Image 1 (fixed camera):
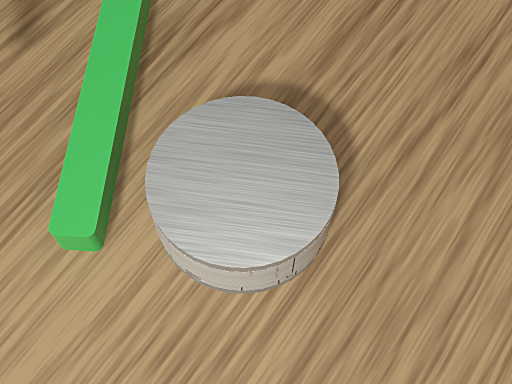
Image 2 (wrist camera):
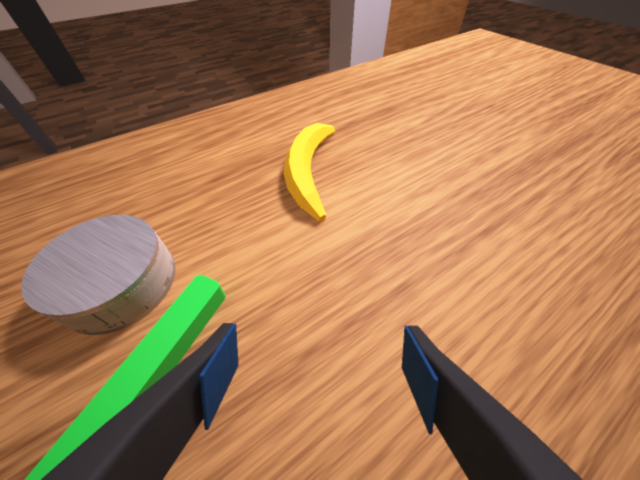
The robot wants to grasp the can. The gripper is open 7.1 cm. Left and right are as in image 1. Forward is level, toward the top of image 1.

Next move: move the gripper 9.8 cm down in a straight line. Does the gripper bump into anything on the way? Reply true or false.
true
